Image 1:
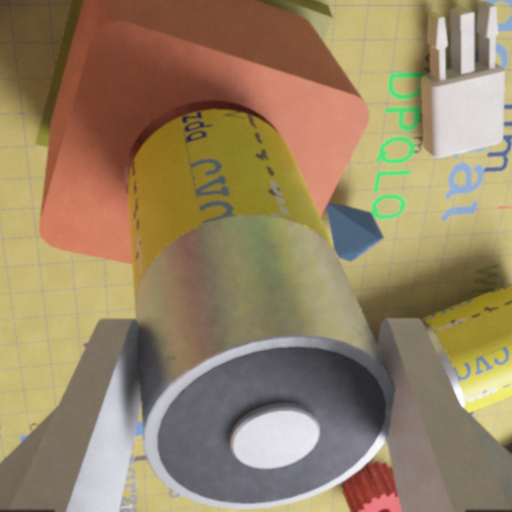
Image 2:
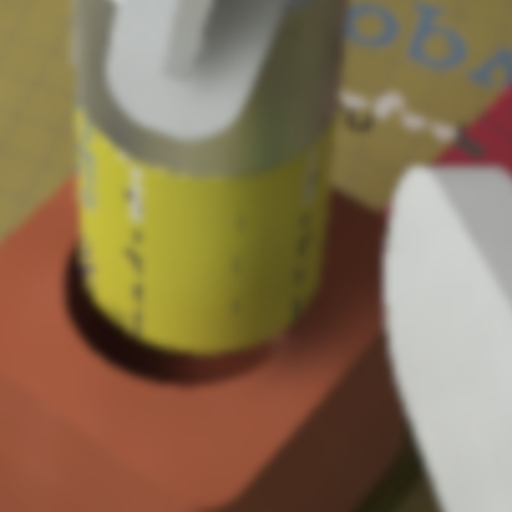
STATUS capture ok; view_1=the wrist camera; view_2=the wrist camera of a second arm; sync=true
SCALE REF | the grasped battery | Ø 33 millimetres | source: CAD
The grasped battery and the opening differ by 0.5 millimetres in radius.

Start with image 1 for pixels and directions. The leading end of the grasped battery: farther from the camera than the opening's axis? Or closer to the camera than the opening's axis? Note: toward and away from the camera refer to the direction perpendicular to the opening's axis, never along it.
closer
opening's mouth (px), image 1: (208,176)
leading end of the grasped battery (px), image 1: (213,186)
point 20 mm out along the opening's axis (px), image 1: (222,231)
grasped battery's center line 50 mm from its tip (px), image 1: (258,370)
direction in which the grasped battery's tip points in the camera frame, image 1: [-0.18, -0.58, 0.80]
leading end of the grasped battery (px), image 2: (199,255)
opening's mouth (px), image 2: (180,287)
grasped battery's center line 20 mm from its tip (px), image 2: (203,160)
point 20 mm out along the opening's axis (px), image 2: (182,195)
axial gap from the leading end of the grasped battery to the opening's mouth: 8 mm
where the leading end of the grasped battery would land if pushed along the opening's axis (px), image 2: (198,291)
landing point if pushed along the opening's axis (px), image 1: (208,165)
